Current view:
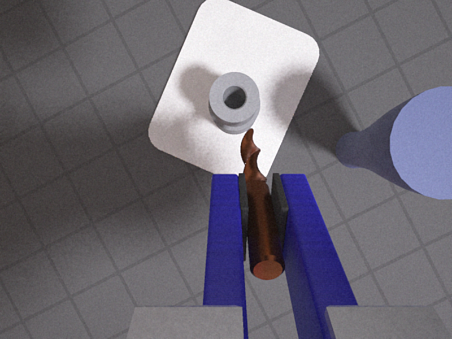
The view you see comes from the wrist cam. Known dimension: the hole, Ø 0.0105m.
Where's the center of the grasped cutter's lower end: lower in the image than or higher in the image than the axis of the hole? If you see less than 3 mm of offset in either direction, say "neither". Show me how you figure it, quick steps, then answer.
Lower end at (248, 136), hole at (234, 97)
Gap along the axis ≈ 5.0 mm
Pushed straight in, it lands at (247, 137)
Its miss has a component of 40.0 px toward the bottom of the picture
Scale that way ≈ 2.23 px/mm
Offset = 40.0 / 2.23 = 17.9 mm
=> lower
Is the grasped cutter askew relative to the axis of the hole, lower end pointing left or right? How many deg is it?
1° left
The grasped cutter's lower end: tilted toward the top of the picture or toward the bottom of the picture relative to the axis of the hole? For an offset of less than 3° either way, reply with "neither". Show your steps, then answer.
Lower end at (248, 136)
50 mm back along its center line: (258, 207)
If it were straight, that would be at (256, 123)
The difference has a component of 85.3 px toward the bottom of the picture
At about 3.5 px/mm, that's 85.3 / 3.5 = 24.4 mm
Its top leans asin(24.4 / 50) = 29° that way, so its lower end points toward the top of the picture
=> up
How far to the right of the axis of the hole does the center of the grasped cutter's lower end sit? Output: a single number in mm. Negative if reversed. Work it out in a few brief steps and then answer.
Lower end at (248, 136), hole at (234, 97)
Gap along the axis ≈ 5.0 mm
Pushed straight in, it lands at (247, 137)
Its miss has a component of 13.7 px right
Scale that way ≈ 2.22 px/mm
Offset = 13.7 / 2.22 = 6.2 mm
=> 6.2
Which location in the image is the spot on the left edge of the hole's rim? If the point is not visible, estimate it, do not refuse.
(222, 97)
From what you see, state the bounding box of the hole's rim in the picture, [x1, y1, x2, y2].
[222, 85, 246, 108]
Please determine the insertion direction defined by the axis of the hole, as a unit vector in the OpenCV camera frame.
[0.03, -0.03, 1.00]
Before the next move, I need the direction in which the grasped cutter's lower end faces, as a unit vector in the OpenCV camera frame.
[0.00, -0.52, 0.86]
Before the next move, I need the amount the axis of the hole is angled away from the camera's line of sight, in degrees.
11
